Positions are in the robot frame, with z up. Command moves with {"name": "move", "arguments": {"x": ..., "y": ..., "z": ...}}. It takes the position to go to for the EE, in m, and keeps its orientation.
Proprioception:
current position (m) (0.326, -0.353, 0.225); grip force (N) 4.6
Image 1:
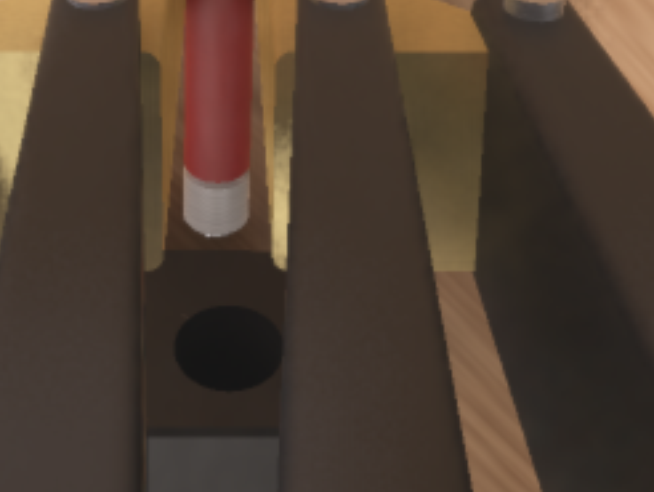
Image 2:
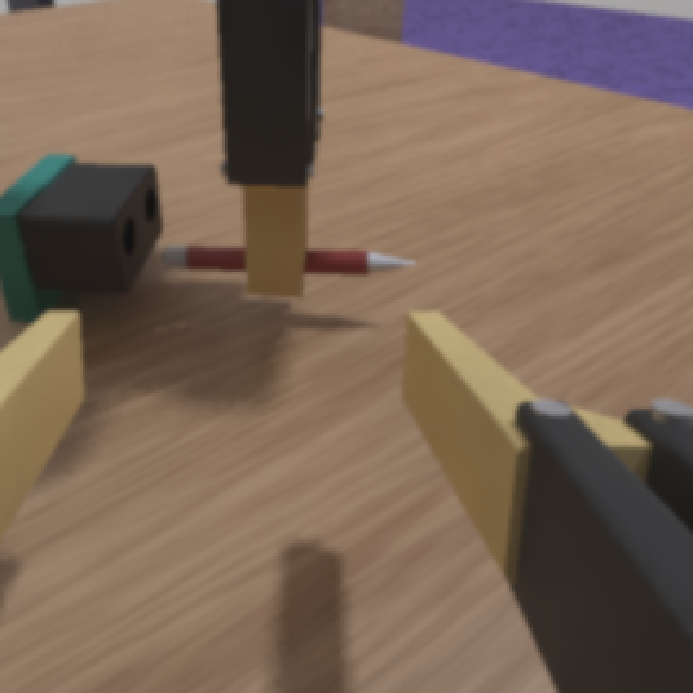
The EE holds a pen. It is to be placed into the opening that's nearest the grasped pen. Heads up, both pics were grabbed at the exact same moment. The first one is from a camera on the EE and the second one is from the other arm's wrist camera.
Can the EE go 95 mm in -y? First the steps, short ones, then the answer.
Now at (0.326, -0.353, 0.225)
Move by (0.000, -0.095, 0.000)
x: 0.326 + 0.000 = 0.326
y: -0.353 - 0.095 = -0.448
z: 0.225 + 0.000 = 0.225
=> {"name": "move", "arguments": {"x": 0.326, "y": -0.448, "z": 0.225}}
